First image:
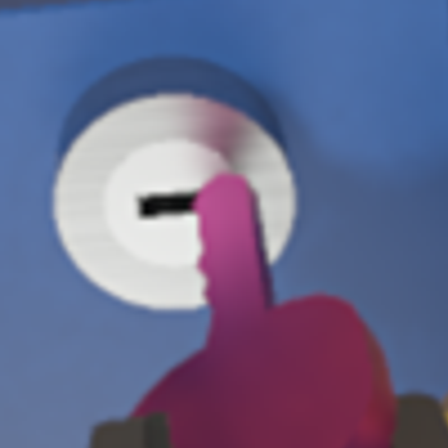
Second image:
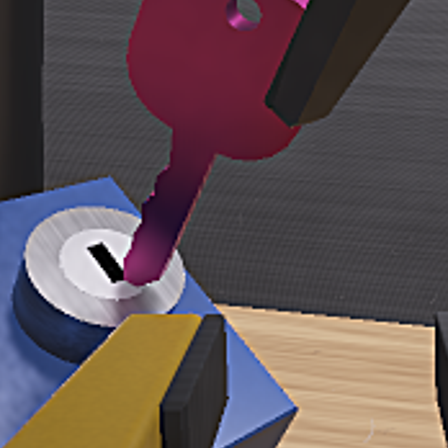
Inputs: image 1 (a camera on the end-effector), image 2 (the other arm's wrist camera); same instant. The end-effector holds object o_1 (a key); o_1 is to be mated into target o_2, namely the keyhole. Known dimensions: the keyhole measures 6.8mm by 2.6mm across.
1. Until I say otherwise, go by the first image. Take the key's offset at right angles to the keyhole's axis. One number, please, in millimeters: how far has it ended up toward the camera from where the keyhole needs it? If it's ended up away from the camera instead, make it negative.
+1.6 mm
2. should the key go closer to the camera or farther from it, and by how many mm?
farther from the camera, 1.6 mm
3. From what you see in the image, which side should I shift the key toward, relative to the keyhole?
The left
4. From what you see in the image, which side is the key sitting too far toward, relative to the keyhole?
The right
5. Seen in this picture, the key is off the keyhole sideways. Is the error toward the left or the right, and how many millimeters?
Toward the right, 4.0 mm
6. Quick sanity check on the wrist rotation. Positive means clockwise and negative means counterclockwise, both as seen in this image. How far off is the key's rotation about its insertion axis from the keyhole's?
-28°
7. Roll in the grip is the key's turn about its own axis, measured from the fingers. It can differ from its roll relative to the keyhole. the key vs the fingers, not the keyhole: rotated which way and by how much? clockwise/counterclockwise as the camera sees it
counterclockwise, 28°
